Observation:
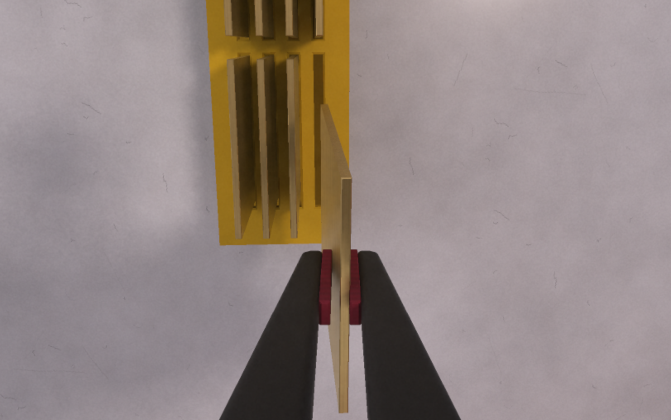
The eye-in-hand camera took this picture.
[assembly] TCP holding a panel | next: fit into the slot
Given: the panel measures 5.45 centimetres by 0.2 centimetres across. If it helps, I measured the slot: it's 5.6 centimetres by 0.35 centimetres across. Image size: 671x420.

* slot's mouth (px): (319, 133)
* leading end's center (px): (324, 193)
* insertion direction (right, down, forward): [-0.05, -0.24, 0.97]
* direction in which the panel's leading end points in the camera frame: [-0.10, -0.35, 0.93]
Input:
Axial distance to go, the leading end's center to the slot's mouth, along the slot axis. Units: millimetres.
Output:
Hard to tell when looking along the axis: roughly 24 to 45 mm. A look from the side would settle it.
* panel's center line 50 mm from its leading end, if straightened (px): (330, 257)
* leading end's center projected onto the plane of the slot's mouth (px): (321, 165)
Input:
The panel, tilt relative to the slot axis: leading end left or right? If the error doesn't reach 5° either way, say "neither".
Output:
neither
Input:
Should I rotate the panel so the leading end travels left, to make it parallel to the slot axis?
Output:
no
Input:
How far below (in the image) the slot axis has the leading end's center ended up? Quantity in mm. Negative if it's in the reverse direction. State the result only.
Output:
12
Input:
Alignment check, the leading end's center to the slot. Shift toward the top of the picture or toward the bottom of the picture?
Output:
up
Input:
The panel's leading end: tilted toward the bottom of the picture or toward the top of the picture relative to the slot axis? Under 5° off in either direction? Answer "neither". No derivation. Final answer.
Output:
up
